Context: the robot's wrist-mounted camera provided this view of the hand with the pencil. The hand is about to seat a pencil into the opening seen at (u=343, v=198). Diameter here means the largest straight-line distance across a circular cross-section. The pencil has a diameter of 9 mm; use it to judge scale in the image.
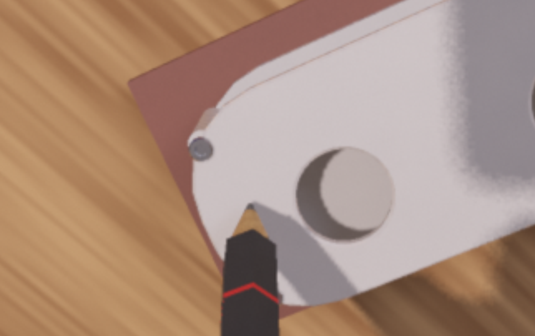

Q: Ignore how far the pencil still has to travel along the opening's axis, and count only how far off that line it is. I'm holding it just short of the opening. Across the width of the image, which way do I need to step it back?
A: To the right.
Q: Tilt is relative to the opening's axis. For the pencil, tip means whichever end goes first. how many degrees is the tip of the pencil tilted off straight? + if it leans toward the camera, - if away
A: +7.3°
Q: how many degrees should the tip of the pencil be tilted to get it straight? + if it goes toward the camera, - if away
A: -7.3°
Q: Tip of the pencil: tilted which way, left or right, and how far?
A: 5.5° to the left
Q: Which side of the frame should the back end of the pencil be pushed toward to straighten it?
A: Left
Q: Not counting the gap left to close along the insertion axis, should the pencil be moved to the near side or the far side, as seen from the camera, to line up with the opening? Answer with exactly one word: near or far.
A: near
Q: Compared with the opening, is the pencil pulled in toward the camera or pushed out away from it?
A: Pushed out
